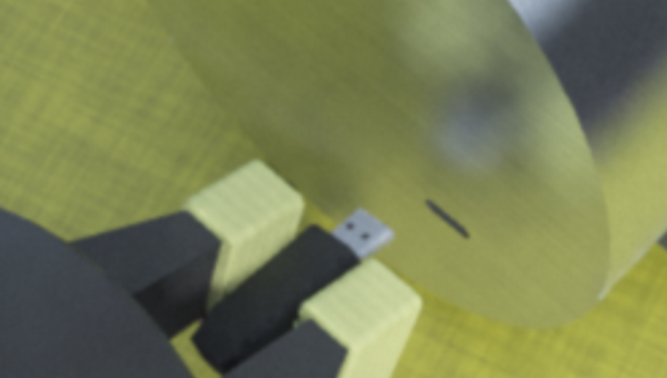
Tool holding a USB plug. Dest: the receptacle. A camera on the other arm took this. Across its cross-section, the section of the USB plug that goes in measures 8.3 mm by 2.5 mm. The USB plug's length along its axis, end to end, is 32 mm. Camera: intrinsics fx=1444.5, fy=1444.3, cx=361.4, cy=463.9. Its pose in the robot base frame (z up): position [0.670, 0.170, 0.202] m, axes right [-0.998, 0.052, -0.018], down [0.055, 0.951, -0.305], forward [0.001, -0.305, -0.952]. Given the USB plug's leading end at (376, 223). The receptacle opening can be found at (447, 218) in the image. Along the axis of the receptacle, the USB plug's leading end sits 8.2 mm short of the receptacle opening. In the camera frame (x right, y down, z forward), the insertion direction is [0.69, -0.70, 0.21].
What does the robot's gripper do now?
Tilt the USB plug's back end 4 deg down in the image, pivoting on its leading end. Twist it 25 deg clockwise, as seen from its back end. Move the USB plug 6.8 mm down in the image and 0.8 mm towards the camera. Then guide it straight in.

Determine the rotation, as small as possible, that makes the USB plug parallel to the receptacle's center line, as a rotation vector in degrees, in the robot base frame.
[0, 0, 4]

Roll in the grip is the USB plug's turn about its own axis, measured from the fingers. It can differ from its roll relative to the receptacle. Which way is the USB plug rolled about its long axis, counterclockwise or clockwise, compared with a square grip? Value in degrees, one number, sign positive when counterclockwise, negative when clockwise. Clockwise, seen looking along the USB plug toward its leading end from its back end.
25

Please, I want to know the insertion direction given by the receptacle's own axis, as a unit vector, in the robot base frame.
[-0.72, -0.69, 0.00]

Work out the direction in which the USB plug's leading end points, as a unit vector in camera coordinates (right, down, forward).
[0.73, -0.65, 0.19]

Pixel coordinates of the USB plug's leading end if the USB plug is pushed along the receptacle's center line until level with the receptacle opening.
(414, 186)

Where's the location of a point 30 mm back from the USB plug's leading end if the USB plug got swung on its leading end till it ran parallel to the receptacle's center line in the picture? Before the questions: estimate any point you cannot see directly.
(234, 361)
